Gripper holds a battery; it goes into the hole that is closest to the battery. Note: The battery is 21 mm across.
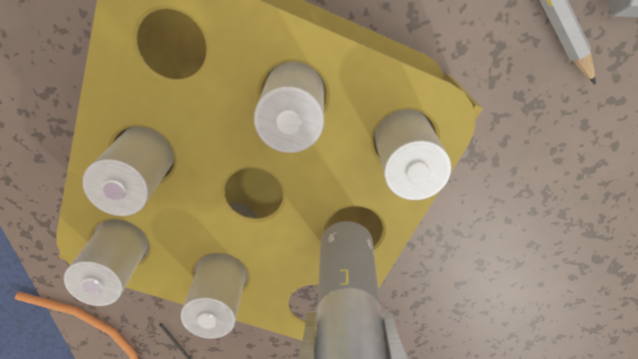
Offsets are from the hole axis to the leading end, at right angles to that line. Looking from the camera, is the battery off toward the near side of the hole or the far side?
Far side

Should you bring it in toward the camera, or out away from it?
In toward the camera

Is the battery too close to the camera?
No.

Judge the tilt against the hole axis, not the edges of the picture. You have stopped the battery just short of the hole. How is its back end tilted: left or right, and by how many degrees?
Left, 2°

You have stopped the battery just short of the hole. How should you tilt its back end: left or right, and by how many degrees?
Right, 2°

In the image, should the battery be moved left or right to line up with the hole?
Right

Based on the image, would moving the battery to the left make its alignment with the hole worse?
Yes
